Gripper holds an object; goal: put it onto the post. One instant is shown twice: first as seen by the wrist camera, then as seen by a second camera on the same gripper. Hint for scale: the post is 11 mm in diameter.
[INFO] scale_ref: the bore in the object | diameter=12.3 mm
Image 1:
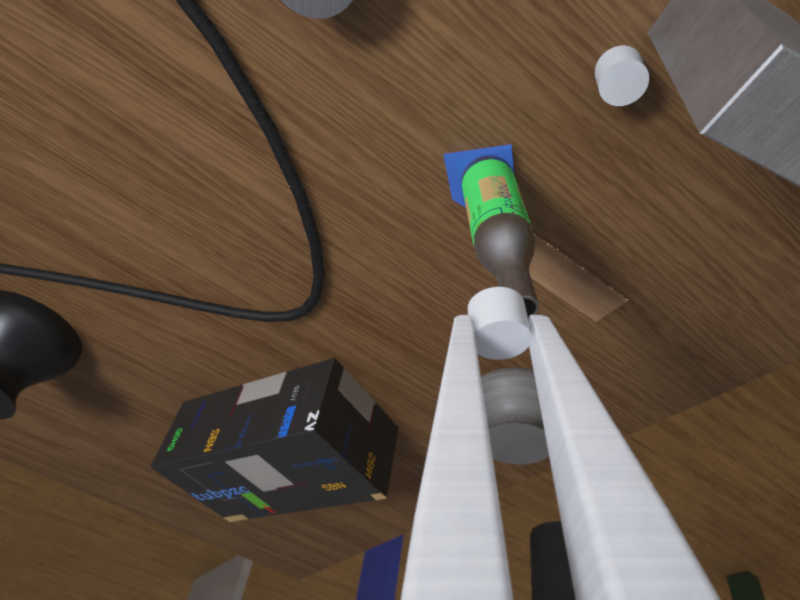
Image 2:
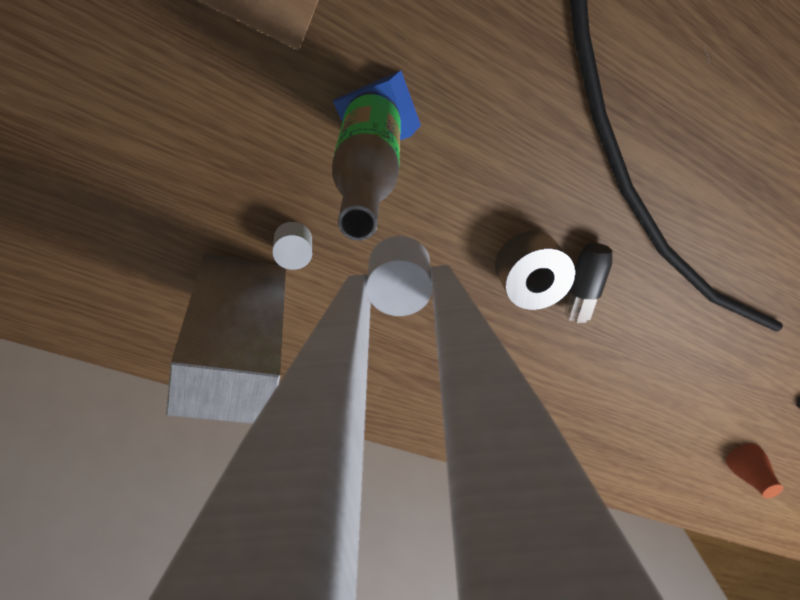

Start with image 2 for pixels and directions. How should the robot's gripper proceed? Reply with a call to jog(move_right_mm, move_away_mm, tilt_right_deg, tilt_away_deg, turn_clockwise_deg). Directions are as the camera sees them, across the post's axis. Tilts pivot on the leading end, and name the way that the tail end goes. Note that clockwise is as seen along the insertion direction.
jog(-12.3, -6.3, 0, 3, 0)

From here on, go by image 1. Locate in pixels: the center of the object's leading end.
[495, 306]

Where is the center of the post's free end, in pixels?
[522, 309]

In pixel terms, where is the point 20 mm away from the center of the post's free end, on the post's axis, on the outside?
[534, 355]

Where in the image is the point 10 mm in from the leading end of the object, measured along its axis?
[499, 331]

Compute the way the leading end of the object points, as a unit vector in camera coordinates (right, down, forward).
[0.00, -0.71, 0.71]

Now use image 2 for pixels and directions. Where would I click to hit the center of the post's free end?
[357, 223]

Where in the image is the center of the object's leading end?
[399, 262]

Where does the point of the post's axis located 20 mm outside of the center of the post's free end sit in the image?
[351, 263]

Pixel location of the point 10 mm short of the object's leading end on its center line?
[399, 282]

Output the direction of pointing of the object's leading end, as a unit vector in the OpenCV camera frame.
[0.00, -0.55, 0.83]

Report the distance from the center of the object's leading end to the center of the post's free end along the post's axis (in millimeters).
8.2 mm

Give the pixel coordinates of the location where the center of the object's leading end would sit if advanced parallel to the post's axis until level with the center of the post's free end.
[399, 246]

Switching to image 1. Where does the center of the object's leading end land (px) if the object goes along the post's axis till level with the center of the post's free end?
[491, 288]

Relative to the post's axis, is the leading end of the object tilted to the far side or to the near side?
near side

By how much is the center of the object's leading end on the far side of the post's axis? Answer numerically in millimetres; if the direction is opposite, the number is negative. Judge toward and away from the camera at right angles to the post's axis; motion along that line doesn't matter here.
-11.5

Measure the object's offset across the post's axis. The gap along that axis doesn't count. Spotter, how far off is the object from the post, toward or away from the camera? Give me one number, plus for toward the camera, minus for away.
+11.5 mm
